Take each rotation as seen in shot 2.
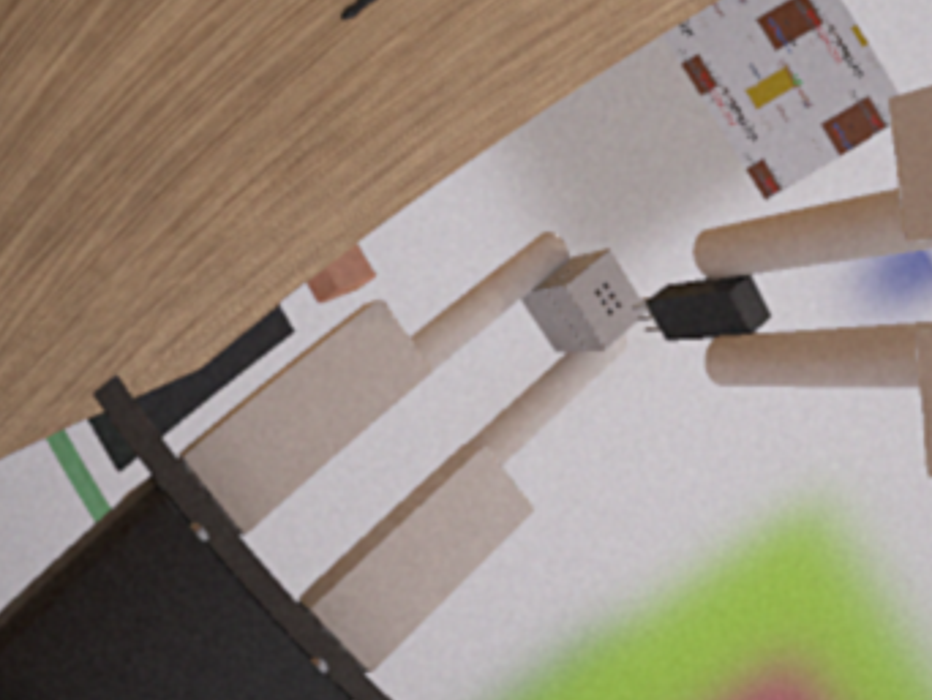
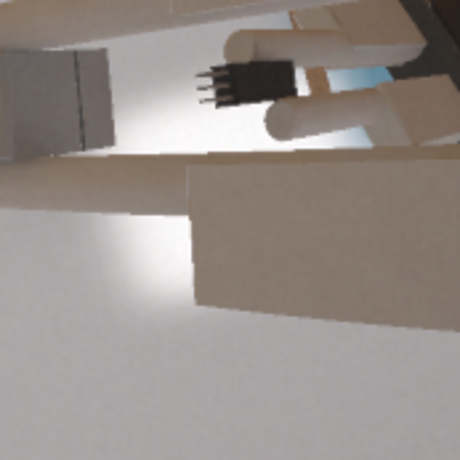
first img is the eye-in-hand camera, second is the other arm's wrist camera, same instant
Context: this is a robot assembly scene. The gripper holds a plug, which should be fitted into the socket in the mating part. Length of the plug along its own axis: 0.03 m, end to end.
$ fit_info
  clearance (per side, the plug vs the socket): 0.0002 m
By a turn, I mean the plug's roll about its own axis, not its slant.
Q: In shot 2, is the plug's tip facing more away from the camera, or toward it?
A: toward

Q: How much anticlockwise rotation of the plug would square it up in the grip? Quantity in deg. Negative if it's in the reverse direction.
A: 28
